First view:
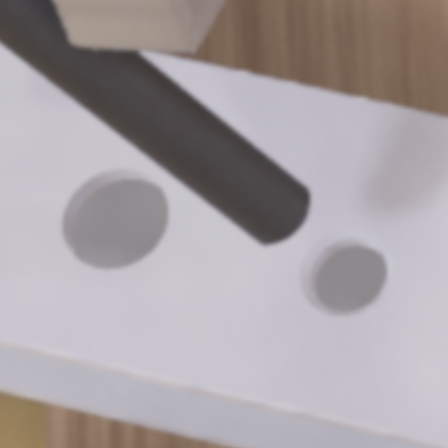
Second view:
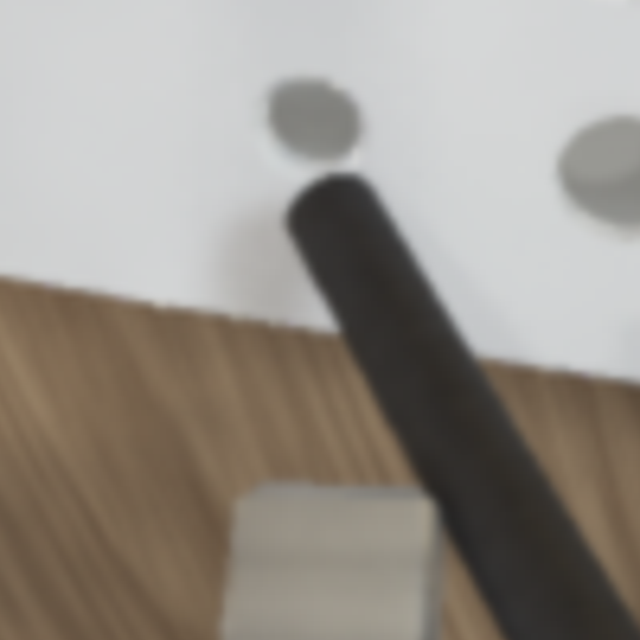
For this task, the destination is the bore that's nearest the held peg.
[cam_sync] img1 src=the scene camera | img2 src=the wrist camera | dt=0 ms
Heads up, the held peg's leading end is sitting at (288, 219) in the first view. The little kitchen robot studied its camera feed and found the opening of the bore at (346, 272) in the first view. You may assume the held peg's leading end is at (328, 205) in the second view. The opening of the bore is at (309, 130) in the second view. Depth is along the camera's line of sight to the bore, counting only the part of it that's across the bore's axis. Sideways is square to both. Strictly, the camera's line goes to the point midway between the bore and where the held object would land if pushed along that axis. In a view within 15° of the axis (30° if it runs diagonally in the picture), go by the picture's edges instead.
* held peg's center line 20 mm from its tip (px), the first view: (154, 113)
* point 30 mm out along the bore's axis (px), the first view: (262, 165)
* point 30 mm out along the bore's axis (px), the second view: (221, 310)
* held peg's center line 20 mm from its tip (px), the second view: (417, 366)
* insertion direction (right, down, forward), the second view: [0.07, -0.50, 0.87]
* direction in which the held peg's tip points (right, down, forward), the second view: [-0.43, -0.61, 0.66]
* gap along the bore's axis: 10.5 mm
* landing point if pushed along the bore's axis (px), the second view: (352, 148)
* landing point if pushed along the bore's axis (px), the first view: (316, 255)
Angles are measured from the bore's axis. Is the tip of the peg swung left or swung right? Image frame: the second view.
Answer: It's swung left.
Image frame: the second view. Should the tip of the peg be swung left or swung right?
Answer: It should be swung right.
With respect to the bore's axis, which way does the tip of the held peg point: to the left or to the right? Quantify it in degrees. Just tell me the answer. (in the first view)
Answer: 28.0 deg right
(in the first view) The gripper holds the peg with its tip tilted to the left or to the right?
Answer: The tip is tilted to the right.
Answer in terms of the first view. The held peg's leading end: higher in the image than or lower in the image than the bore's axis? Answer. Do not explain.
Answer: higher
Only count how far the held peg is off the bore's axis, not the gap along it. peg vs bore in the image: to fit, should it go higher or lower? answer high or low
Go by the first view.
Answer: low
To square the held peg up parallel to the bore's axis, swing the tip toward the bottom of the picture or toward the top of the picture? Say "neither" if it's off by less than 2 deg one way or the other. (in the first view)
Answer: up
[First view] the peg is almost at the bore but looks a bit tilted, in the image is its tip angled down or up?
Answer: its tip is angled down.
